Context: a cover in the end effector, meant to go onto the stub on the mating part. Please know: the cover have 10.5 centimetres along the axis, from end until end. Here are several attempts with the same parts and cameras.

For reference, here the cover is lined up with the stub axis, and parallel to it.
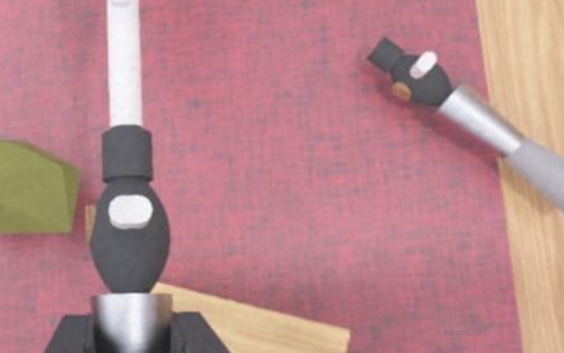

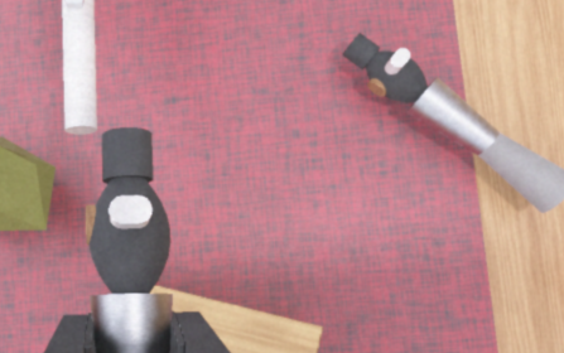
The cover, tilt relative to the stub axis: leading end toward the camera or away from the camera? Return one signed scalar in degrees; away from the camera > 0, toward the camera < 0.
1
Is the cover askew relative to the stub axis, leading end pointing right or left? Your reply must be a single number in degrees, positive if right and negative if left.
0
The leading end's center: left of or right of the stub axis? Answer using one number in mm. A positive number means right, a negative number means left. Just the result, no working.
10.5
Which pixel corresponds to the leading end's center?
(126, 133)
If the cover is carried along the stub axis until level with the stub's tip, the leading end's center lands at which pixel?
(126, 128)
